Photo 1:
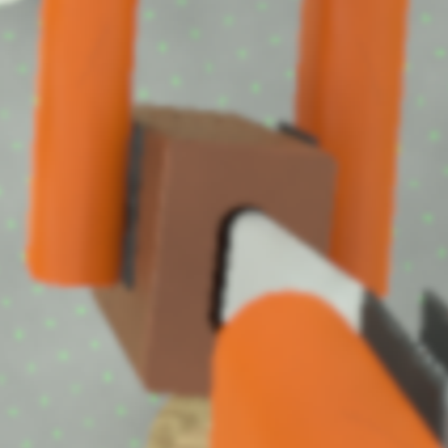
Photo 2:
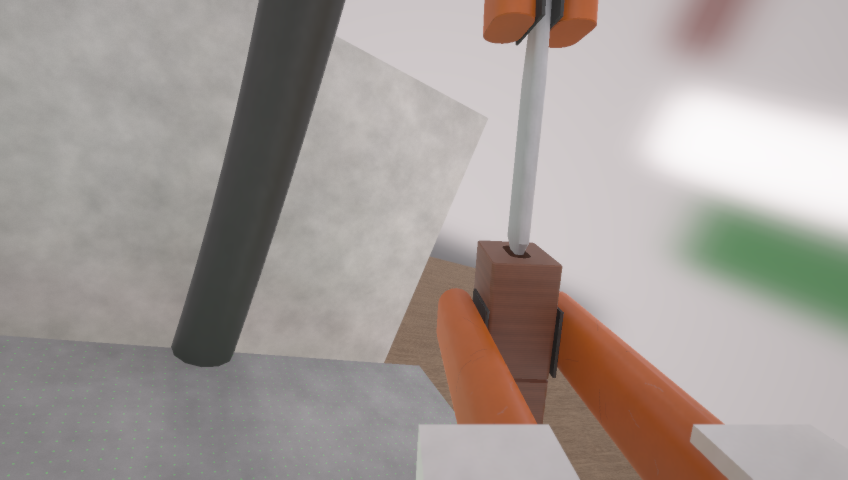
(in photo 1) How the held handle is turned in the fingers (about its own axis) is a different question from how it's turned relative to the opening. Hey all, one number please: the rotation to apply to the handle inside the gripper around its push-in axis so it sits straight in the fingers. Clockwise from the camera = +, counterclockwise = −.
-4.6°

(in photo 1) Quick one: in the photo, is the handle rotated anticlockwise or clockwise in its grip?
It's rotated clockwise in its grip.

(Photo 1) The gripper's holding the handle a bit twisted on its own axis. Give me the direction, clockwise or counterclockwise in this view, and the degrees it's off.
Clockwise, 4.6°
